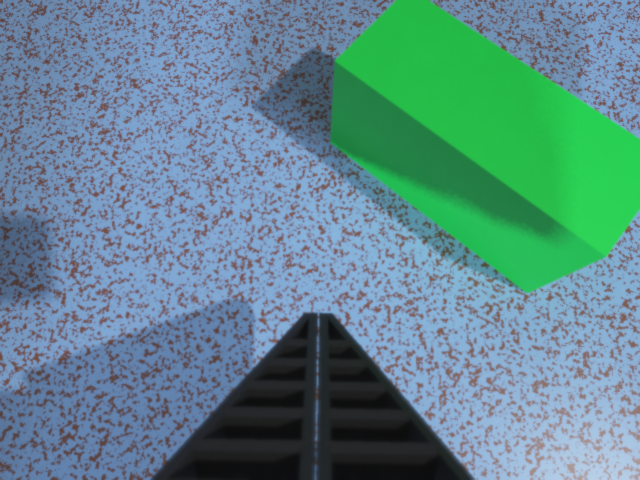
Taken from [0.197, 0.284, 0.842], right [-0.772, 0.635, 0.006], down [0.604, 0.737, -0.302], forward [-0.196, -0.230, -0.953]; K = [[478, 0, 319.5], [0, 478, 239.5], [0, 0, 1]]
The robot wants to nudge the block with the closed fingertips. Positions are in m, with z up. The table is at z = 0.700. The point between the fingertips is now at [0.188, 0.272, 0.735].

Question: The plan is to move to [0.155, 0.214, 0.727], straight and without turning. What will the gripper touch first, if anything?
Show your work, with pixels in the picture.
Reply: Path of the gripper's tip: [318, 321] to [278, 89]
Height above the table: 0.035 m to 0.027 m
Nothing is in the way.
Answer: Nothing
